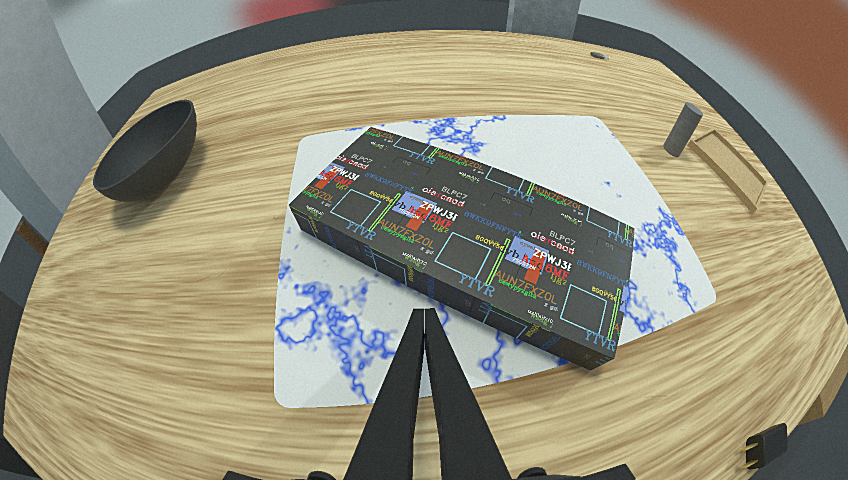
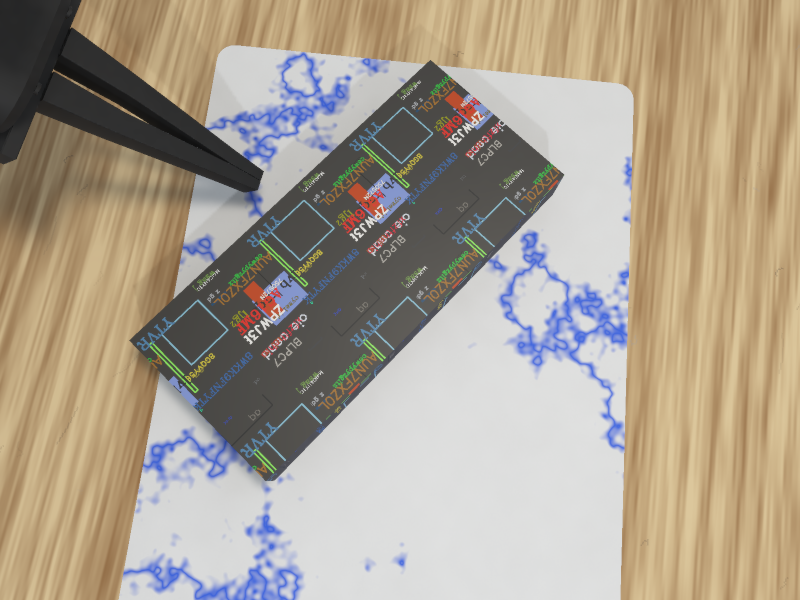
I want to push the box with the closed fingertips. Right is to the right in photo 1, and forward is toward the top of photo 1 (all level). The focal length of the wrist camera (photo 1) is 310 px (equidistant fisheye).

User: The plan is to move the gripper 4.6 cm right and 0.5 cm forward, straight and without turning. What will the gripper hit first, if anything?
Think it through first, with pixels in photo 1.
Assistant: Path of the gripper's tip: (424, 320) to (514, 308)
Height above the table: 1.8 cm to 1.8 cm
After 2.4 cm, a finger hits the box at (482, 303).
Answer: The box
